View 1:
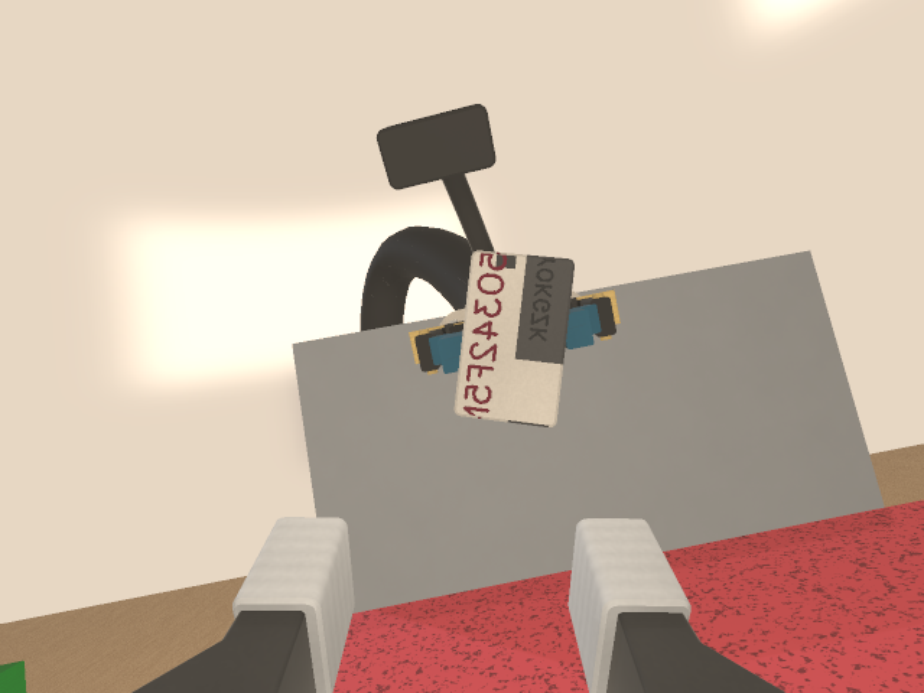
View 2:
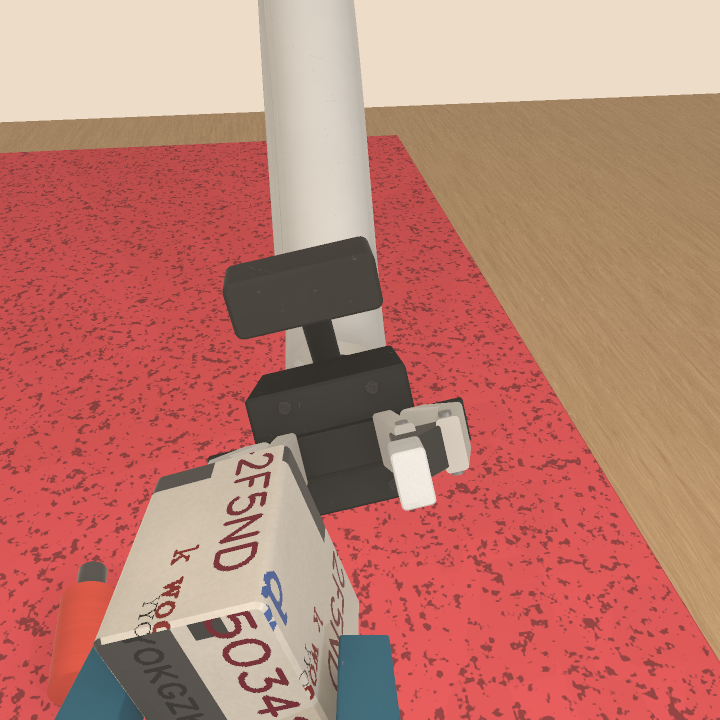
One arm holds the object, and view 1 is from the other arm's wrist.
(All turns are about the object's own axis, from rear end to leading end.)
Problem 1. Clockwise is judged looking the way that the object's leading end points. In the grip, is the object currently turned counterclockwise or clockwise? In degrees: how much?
counterclockwise, 18°
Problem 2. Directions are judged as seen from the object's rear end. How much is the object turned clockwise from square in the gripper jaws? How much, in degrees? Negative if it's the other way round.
-18
